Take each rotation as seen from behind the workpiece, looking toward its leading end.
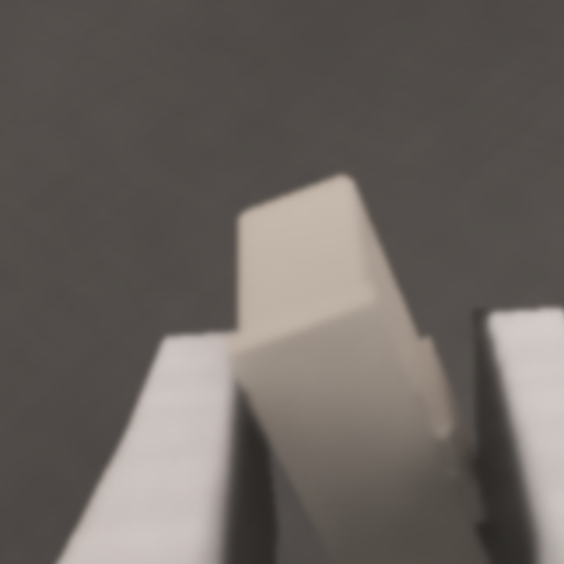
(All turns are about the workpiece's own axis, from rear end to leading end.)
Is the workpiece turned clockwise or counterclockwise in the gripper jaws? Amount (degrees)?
counterclockwise, 17 degrees
